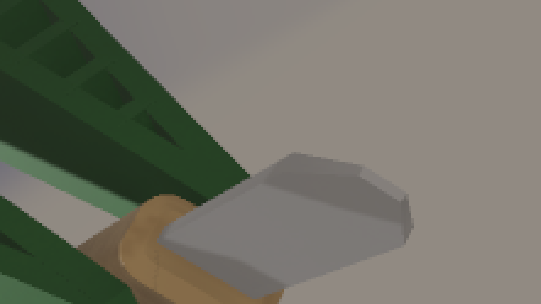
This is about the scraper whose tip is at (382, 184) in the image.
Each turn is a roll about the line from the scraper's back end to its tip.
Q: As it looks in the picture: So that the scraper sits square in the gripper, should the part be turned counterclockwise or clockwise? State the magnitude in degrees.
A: 23 degrees clockwise
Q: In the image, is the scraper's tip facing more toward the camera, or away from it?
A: Toward
